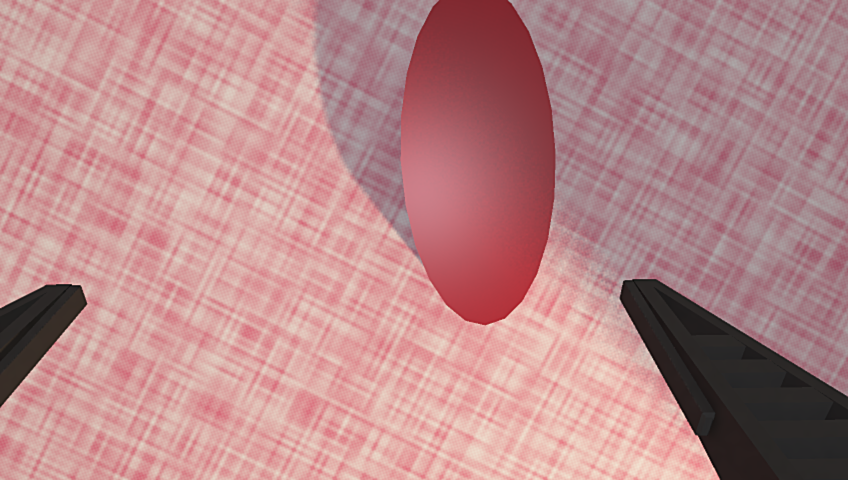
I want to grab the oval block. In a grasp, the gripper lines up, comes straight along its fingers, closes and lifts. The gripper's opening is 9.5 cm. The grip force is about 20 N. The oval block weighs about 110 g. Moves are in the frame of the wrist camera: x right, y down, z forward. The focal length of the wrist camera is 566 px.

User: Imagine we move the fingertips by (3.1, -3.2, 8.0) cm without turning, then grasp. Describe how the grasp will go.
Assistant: It's held firmly, and lifts cleanly.

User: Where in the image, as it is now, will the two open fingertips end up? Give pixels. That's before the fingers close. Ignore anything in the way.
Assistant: (332, 169) and (628, 167)

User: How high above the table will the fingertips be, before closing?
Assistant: 2.0 cm
